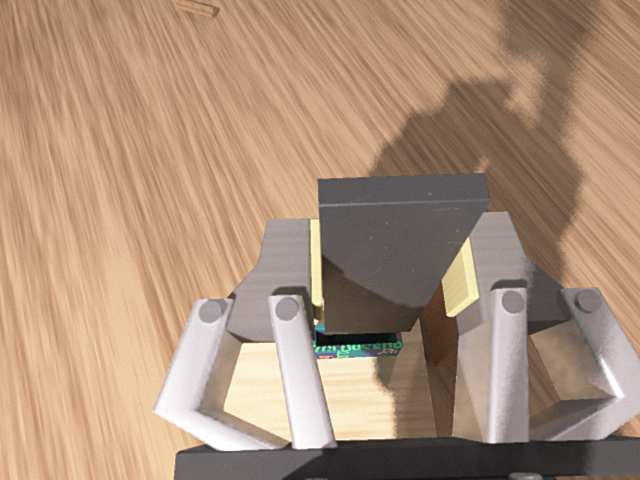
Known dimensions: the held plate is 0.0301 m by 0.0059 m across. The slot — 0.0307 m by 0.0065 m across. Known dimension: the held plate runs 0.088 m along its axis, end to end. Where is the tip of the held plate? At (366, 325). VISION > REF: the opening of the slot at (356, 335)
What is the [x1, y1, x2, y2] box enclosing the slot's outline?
[315, 325, 397, 346]

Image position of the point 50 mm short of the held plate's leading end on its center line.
(381, 270)

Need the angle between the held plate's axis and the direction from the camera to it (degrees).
16°

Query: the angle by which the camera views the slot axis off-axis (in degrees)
16°

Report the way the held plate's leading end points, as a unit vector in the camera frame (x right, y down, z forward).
[0.02, 0.45, 0.89]

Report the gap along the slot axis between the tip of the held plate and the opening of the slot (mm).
11.5 mm

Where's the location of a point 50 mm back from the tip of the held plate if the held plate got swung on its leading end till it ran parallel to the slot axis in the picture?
(382, 268)

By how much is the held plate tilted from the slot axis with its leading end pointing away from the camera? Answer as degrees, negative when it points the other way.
1

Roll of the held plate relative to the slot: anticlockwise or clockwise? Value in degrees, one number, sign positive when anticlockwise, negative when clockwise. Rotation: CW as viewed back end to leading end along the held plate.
-1

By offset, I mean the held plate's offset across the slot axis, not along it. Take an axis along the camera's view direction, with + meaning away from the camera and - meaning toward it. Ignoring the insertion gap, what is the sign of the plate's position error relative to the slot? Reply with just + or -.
+
